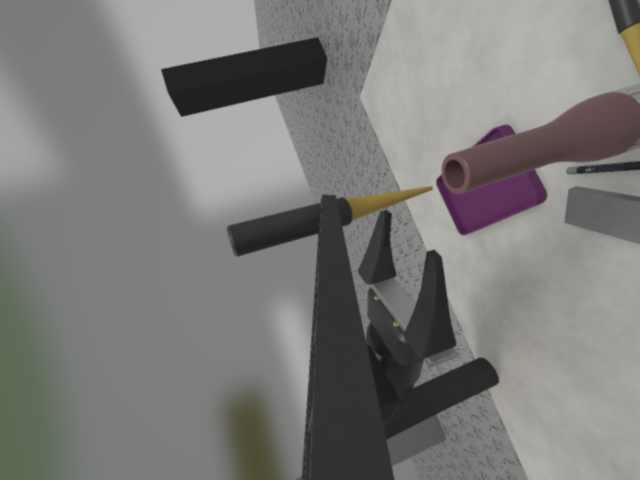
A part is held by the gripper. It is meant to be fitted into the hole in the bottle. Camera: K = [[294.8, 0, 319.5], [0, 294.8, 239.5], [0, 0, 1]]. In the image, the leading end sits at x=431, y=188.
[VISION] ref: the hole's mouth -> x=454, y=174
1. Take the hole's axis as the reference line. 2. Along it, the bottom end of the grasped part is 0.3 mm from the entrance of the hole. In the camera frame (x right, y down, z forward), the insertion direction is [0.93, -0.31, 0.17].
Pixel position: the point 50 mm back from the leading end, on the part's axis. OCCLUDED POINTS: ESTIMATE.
x=350, y=209

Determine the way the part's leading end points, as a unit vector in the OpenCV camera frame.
[0.91, -0.27, 0.31]

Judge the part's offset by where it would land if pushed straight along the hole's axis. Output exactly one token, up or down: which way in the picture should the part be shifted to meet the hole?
up

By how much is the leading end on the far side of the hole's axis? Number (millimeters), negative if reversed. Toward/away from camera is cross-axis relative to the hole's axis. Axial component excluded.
20.5

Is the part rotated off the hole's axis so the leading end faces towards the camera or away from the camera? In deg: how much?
Away, 7.9 deg

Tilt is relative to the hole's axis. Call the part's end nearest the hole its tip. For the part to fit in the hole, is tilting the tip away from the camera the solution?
No
